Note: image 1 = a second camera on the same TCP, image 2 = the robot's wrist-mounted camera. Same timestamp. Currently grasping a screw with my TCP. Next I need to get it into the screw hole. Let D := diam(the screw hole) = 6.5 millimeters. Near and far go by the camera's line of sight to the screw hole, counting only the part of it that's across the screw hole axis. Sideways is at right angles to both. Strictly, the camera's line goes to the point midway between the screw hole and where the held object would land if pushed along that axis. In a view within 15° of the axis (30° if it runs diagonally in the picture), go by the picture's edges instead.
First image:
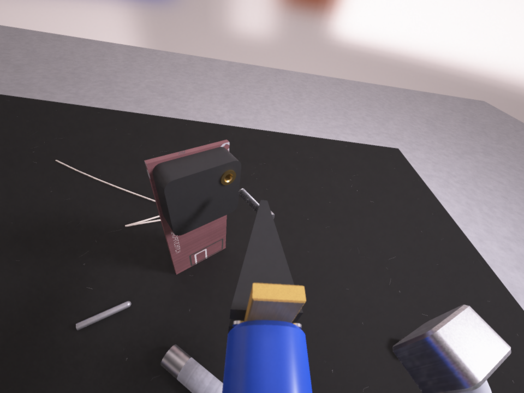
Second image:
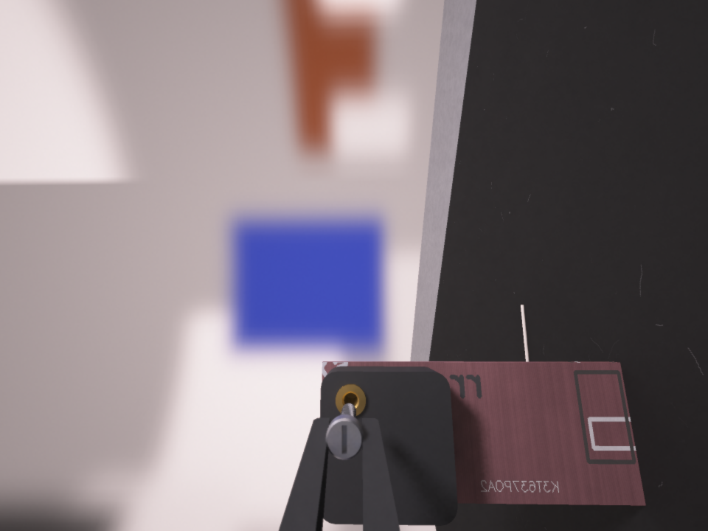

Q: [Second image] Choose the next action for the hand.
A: It's lined up and straight, so push it straight in.

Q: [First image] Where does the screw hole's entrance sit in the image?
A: (228, 178)

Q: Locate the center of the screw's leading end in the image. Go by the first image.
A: (241, 191)

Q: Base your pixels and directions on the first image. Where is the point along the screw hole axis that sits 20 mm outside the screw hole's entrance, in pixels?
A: (242, 192)

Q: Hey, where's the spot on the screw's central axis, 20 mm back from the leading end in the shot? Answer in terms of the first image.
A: (256, 207)

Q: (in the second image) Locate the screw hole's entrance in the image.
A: (350, 400)

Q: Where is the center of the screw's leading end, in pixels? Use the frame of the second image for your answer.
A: (349, 410)

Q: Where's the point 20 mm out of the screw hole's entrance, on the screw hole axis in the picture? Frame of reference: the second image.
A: (349, 411)

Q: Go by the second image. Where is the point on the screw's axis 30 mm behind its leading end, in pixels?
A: (345, 435)

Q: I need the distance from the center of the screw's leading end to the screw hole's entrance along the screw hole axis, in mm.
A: 18.3 mm

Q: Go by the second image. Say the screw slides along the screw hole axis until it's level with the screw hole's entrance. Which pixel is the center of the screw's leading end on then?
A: (350, 400)

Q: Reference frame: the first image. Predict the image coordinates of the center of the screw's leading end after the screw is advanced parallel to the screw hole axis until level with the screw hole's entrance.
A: (228, 178)
